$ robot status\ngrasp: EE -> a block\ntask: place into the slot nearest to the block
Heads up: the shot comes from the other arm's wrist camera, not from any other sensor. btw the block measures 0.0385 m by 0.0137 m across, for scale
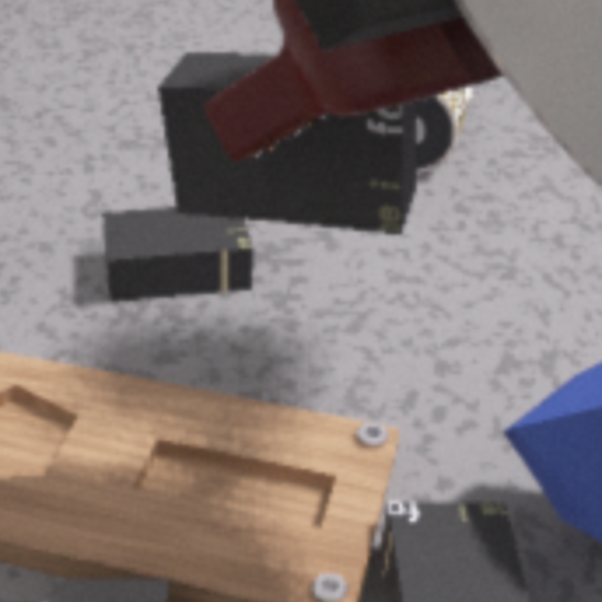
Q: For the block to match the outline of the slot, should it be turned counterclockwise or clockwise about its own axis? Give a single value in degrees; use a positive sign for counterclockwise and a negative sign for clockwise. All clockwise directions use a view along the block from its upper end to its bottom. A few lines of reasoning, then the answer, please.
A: Across its bottom, its midline runs from (190, 192) to (408, 213)
Matched to the slot, that would run from (189, 194) to (409, 211)
So it's rolled about 2° clockwise
=> 2

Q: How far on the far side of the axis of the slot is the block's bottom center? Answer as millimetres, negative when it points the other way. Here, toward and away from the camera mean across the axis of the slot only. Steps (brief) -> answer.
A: Bottom at (296, 201), slot at (235, 481)
Gap along the axis ≈ 65.0 mm
Pushed straight in, it lands at (280, 469)
Its miss has a component of 13.7 px to the far side
Scale that way ≈ 3.41 px/mm
Offset = 13.7 / 3.41 = 4.0 mm
=> 4.0

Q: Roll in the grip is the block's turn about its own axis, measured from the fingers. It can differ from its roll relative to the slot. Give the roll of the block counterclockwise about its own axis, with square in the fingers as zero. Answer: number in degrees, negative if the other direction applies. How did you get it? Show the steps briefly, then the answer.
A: Across its bottom, its midline runs from (190, 192) to (408, 213)
Square in the fingers, that would run from (208, 174) to (394, 233)
So it's rolled about 20° counterclockwise
=> 20

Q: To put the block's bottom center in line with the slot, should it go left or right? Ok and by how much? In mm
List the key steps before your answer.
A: Bottom at (296, 201), slot at (235, 481)
Gap along the axis ≈ 65.0 mm
Pushed straight in, it lands at (280, 469)
Its miss has a component of 44.8 px right
Scale that way ≈ 4.76 px/mm
Offset = 44.8 / 4.76 = 9.4 mm
=> 9.4 mm left

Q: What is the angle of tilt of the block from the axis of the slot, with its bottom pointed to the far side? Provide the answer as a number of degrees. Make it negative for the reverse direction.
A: 2

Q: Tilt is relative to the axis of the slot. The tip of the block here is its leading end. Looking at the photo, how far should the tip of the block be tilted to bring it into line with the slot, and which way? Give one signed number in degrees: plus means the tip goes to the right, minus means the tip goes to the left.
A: -6°

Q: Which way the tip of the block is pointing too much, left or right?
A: It points too much to the right.

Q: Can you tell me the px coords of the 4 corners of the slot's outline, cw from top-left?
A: (156, 438), (336, 475), (321, 527), (133, 487)

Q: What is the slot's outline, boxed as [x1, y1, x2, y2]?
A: [133, 438, 336, 527]

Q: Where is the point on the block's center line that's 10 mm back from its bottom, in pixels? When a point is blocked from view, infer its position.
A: (293, 151)

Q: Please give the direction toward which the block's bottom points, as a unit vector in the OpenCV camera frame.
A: [0.08, 0.65, 0.76]

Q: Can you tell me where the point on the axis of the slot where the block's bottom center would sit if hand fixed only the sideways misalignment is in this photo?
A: (240, 211)

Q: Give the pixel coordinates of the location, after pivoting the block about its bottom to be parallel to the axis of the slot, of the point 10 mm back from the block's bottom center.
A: (299, 150)
